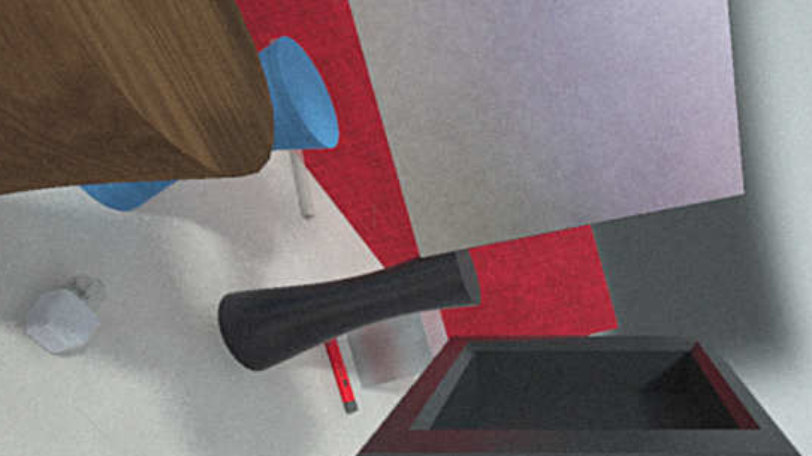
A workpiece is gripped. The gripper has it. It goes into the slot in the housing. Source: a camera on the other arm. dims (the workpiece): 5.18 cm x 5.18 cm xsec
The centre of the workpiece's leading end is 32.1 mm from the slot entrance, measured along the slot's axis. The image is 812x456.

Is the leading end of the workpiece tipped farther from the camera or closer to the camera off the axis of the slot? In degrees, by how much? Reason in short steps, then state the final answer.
If it were straight, the workpiece would be seen about 87° from end-on
It's seen about 86° from end-on
Its tail end leans 87 - 86 = 1° closer to the camera, so its leading end points farther from the camera
=> 1° farther

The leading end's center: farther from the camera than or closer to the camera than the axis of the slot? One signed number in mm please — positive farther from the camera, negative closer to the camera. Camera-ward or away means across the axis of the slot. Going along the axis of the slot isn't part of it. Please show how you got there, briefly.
Leading end at (579, 214), slot at (583, 375)
Gap along the axis ≈ 32.1 mm
Pushed straight in, it lands at (579, 369)
Its miss has a component of 6.1 px farther from the camera
Scale that way ≈ 1.42 px/mm
Offset = 6.1 / 1.42 = 4.3 mm
=> 4.3

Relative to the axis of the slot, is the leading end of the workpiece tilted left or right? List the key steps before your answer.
Leading end at (579, 214)
30 mm back along its center line: (547, 42)
If it were straight, that would be at (579, 39)
The difference has a component of 31.3 px left
At about 5.56 px/mm, that's 31.3 / 5.56 = 5.6 mm
Its tail end leans asin(5.6 / 30) = 11° that way, so its leading end points right
=> right
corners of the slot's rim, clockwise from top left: (475, 342), (690, 342), (746, 425), (423, 425)
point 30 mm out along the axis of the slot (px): (584, 226)
